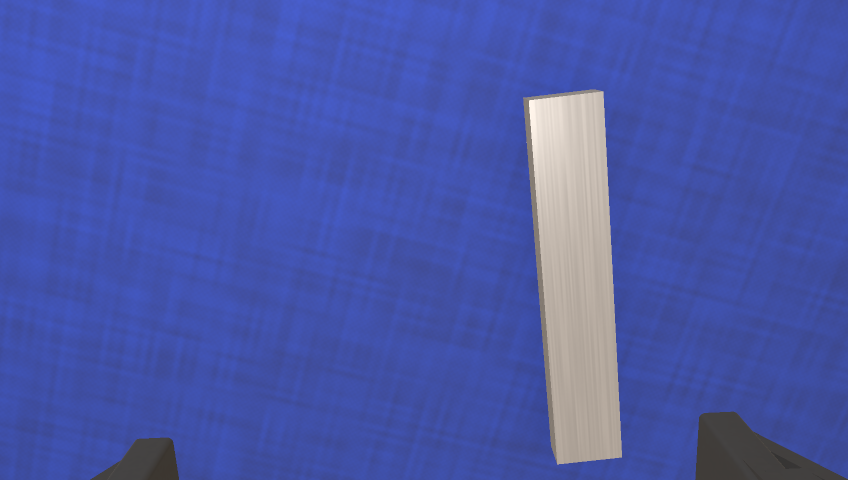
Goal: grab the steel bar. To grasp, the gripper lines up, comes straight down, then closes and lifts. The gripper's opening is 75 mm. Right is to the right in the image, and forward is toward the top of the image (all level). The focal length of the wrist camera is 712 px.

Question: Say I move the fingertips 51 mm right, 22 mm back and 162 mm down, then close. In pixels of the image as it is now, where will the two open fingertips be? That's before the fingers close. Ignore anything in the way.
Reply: (460, 279) and (661, 270)

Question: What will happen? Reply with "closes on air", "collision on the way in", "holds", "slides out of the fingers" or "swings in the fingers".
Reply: holds

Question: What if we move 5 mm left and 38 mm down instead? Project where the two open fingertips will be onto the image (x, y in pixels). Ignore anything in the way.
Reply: (216, 372) and (597, 354)

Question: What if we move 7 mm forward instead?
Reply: (177, 444) and (699, 420)

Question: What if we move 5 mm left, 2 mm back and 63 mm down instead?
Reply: (246, 331) and (569, 316)

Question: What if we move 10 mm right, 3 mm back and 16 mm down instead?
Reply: (270, 445) and (716, 424)

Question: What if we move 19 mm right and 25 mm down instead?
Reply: (331, 401) and (746, 382)
